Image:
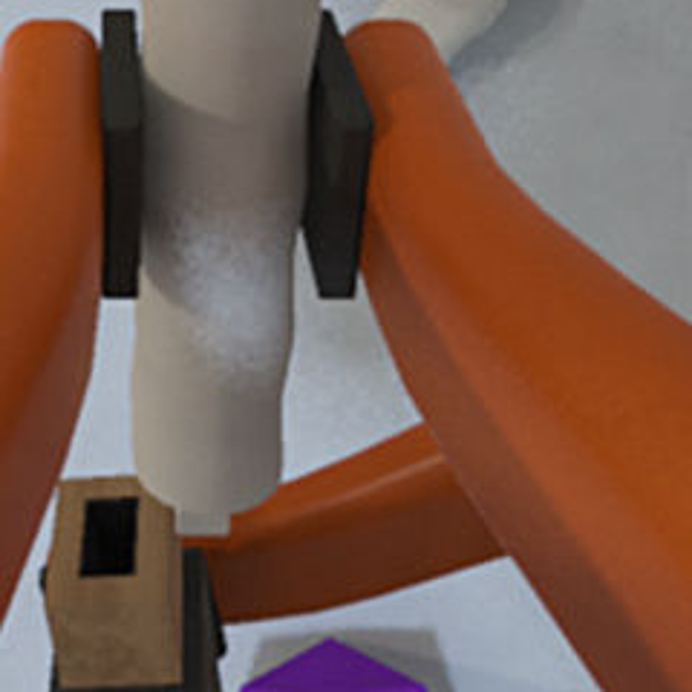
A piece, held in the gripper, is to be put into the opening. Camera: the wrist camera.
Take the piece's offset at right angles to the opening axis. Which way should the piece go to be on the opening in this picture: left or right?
left
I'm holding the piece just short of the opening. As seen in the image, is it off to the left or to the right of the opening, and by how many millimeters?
To the right, 7.4 mm
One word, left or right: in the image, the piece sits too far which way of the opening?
right
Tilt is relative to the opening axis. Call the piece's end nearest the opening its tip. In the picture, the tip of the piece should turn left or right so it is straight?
right
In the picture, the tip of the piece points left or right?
left
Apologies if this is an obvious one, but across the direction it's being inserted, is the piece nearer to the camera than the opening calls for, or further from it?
nearer
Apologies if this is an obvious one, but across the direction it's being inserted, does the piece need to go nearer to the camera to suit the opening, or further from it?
further
